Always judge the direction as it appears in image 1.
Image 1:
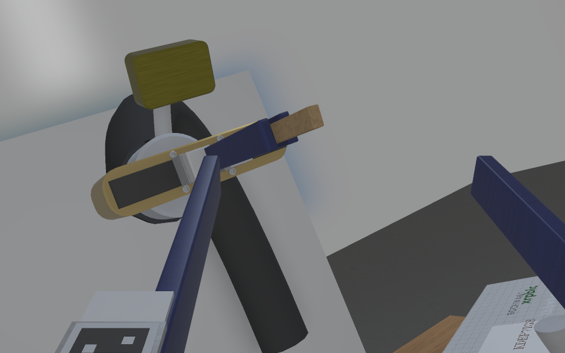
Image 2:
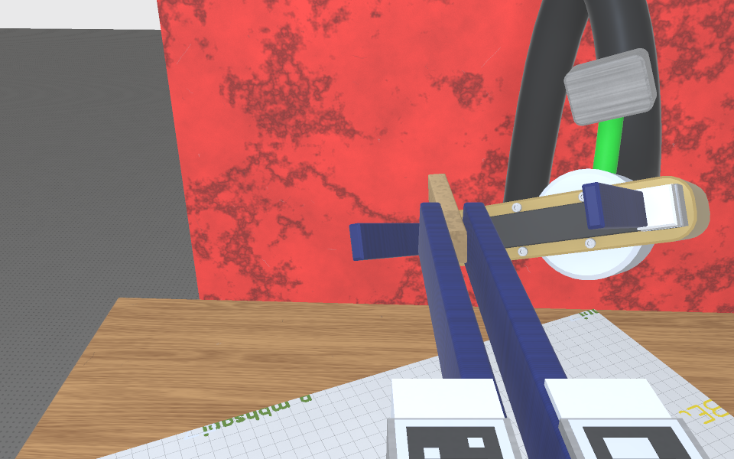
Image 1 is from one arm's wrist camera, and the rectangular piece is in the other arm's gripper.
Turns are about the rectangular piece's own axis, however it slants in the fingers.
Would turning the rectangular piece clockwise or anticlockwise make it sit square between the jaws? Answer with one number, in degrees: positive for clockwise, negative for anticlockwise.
-4.1

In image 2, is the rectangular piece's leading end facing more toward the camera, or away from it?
Away
